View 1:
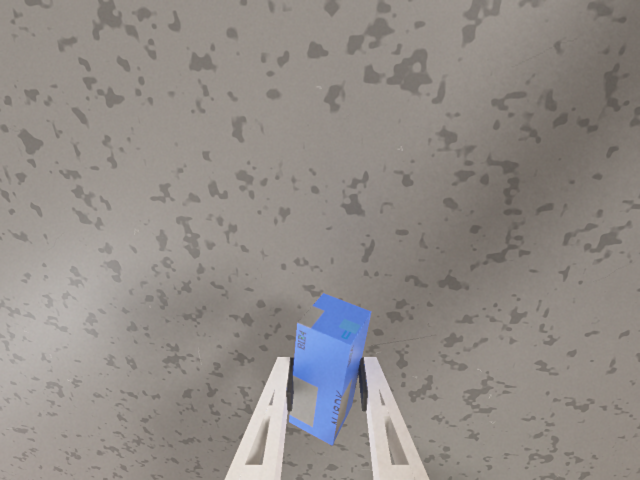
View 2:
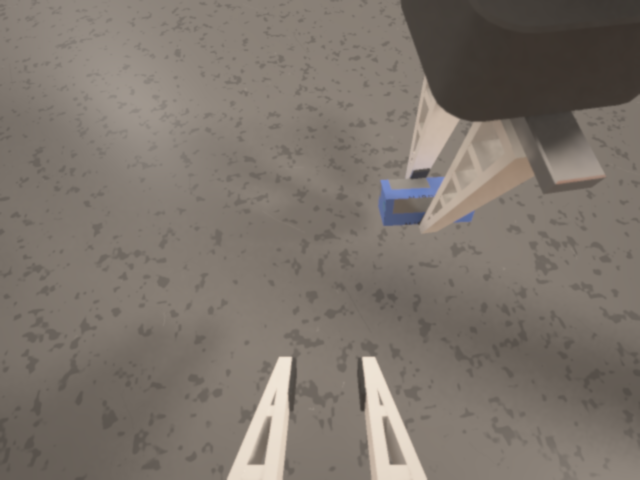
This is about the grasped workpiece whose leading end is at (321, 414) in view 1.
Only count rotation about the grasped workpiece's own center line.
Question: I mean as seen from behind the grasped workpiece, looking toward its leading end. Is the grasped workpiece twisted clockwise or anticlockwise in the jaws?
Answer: Clockwise

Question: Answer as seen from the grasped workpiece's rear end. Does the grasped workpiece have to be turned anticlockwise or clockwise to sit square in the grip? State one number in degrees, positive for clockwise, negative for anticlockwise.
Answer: -26

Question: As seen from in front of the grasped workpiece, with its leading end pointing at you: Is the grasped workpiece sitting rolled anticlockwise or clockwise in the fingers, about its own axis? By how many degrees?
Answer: Anticlockwise, 26°
